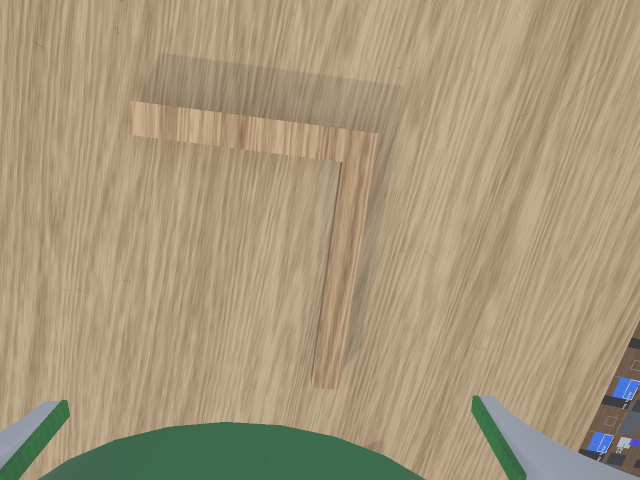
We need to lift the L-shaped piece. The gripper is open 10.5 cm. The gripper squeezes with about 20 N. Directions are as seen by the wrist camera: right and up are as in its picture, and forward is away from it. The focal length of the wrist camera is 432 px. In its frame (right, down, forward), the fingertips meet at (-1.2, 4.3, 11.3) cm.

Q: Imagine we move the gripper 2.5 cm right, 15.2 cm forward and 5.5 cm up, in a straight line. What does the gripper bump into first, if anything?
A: Nothing
